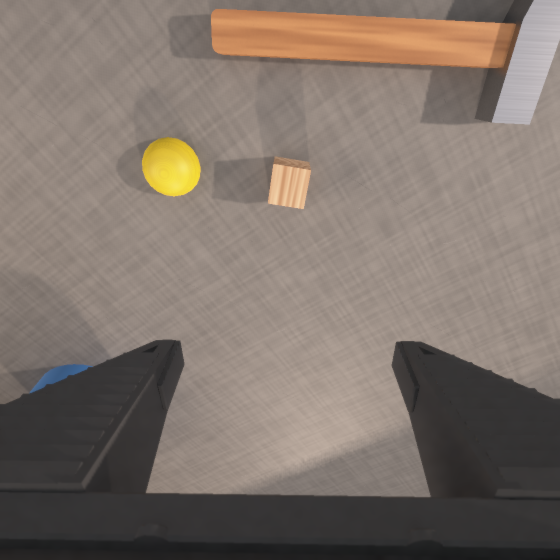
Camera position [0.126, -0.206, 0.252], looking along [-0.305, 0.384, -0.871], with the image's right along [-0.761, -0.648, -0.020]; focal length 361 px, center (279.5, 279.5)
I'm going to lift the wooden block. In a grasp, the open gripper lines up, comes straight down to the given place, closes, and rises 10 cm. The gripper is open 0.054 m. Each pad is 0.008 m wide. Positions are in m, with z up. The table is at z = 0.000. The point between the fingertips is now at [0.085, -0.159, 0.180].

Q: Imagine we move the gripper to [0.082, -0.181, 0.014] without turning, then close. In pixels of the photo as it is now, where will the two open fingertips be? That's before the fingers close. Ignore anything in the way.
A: [272, 162] and [357, 161]

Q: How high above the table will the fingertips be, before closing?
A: 0.014 m

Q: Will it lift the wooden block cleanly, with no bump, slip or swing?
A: No.
